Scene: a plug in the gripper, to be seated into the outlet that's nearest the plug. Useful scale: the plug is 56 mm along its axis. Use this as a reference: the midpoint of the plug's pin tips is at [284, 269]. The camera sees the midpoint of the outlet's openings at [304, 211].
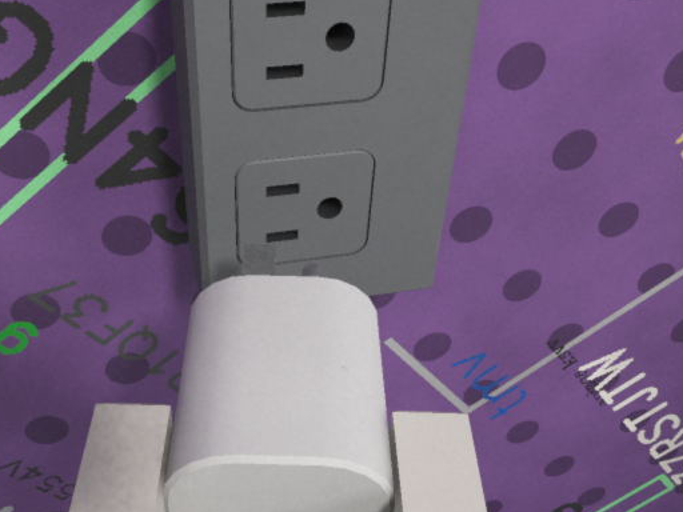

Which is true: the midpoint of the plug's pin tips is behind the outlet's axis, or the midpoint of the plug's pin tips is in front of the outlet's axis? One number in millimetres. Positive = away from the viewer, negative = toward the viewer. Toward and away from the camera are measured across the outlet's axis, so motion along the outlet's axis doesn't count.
-2.6

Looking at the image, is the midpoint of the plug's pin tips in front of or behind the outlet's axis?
In front

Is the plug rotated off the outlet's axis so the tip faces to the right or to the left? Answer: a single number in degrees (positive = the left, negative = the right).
-13

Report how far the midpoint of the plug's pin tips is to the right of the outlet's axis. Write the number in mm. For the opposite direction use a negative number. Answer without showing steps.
-8.4

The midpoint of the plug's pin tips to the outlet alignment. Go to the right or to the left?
Right

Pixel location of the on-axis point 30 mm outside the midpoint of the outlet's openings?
[340, 297]

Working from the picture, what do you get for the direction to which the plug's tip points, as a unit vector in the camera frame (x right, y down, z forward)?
[0.02, -0.66, 0.75]

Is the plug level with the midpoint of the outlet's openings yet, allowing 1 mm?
No

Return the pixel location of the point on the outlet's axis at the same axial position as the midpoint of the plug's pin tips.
[326, 264]

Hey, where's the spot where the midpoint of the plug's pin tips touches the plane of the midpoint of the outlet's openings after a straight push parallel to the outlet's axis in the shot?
[266, 215]
